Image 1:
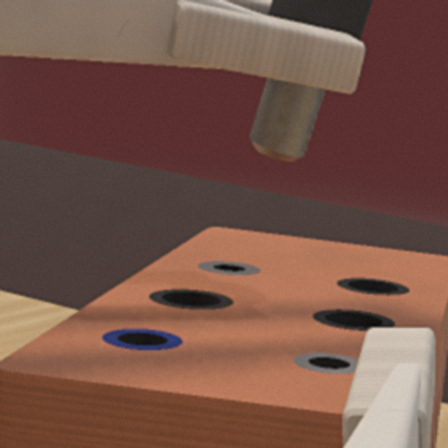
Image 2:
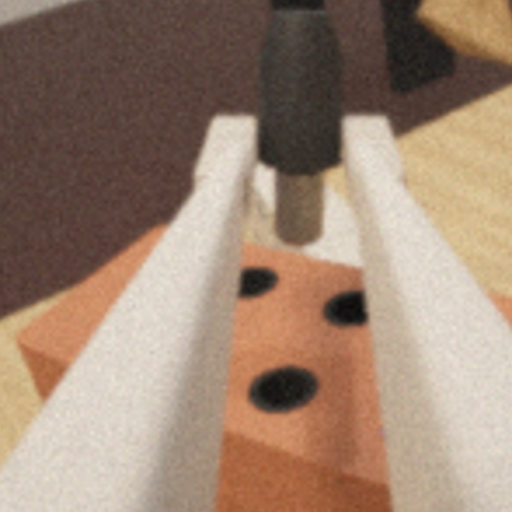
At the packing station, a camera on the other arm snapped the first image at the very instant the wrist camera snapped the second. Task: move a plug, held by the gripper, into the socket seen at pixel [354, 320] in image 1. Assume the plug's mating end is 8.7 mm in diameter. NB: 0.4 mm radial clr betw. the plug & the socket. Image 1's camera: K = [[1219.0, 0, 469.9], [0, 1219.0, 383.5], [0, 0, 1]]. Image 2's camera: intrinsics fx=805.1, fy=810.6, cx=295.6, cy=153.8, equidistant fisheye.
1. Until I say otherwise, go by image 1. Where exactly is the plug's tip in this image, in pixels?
(274, 154)
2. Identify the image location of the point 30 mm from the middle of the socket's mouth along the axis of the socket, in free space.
(372, 129)
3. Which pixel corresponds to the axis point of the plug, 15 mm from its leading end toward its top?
(304, 59)
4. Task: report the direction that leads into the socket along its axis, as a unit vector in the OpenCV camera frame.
[-0.12, 0.95, 0.28]
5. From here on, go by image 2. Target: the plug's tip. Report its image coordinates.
(298, 240)
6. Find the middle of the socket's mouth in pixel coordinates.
(354, 308)
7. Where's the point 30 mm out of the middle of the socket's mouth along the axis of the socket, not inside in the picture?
(335, 173)
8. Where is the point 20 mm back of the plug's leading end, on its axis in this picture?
(300, 125)
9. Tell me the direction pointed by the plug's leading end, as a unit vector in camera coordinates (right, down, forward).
[-0.01, 0.97, 0.25]
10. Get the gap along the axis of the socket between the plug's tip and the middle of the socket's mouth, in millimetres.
24
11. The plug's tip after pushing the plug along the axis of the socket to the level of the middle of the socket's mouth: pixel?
(318, 351)
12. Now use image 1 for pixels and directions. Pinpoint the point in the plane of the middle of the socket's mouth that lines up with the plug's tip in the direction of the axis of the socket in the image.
(263, 308)
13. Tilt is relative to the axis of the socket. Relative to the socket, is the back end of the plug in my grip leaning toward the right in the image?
Yes
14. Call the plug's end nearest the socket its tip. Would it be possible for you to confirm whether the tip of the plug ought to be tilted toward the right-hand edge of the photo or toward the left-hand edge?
It ought to be tilted toward the right-hand edge.
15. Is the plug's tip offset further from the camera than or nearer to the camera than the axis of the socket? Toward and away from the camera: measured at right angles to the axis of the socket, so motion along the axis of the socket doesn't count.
Further
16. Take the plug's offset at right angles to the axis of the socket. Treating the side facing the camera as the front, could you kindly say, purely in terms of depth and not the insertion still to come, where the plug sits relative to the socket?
Behind it
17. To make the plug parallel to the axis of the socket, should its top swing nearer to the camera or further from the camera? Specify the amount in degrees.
4° further
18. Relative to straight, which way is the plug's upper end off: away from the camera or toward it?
Its upper end is off toward the camera.
